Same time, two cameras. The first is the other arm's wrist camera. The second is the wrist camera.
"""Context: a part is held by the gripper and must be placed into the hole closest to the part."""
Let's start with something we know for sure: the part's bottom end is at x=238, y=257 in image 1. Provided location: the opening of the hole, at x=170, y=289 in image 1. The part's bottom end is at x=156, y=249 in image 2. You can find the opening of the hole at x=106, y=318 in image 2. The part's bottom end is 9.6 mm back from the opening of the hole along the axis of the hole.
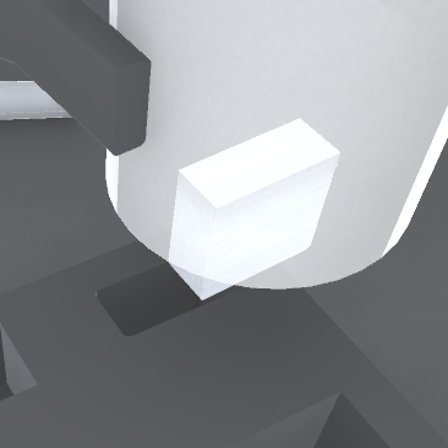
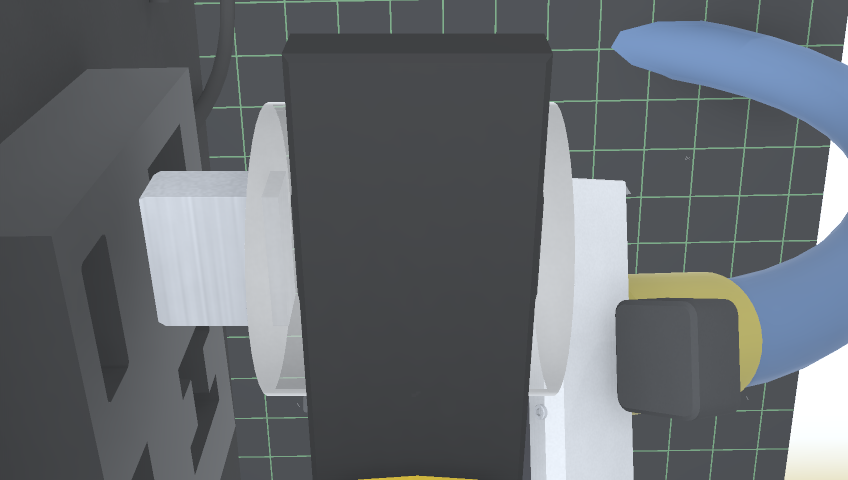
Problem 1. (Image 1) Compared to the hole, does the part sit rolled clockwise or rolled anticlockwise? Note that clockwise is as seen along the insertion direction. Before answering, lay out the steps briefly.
Across its tip, its midline runs from x=222, y=241 to x=255, y=274
Matched to the hole, that would run from x=223, y=240 to x=254, y=274
So it's rolled about 2° anticlockwise
Final answer: anticlockwise
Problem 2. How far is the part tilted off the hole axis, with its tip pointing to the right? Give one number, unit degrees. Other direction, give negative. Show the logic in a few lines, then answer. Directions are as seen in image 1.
Tip at x=238, y=257
50 mm back along its center line: x=288, y=33
If it were straight, that would be at x=293, y=32
The difference has a component of 4.5 px to the left
At about 6.59 px/mm, that's 4.5 / 6.59 = 0.7 mm
Its tail end leans asin(0.7 / 50) = 1° that way, so its tip points to the right
Final answer: 1
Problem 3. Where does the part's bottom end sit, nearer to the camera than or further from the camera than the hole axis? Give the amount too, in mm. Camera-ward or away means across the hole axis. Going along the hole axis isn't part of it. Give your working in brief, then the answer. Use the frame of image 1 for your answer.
Image 1: tip at x=238, y=257, hole at x=170, y=289
Image 2: tip at x=156, y=249, hole at x=106, y=318
Let g be the gap along the axis, d the offset away from image 1's camera, and s the offset to the right in image 1
s ≈ 12.7 mm
In image 1 it looks 8.3 mm out along the axis: 0.67 g + 0.74 d - 0.04 s = 8.3
In image 2 it looks 8.8 mm out along the axis: 0.94 g - 0.32 d + 0.06 s = 8.8
Solving: g = 9.6 mm, d = 3.2 mm
Final answer: 3.2 mm further
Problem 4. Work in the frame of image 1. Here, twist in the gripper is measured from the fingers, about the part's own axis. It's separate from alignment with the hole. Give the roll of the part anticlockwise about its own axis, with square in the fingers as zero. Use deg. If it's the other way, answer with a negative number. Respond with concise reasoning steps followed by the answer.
Across its tip, its midline runs from x=222, y=241 to x=255, y=274
Square in the fingers, that would run from x=222, y=241 to x=255, y=274
So it's rolled about 0°
Final answer: 0
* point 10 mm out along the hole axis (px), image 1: x=175, y=256
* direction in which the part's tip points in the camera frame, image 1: [0.02, 0.58, 0.82]
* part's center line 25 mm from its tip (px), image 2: x=287, y=249
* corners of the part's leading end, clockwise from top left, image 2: x=154, y=174, x=171, y=292, x=158, y=322, x=138, y=199
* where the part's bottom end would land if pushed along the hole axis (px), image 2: x=106, y=249
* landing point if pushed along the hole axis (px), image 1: x=231, y=288
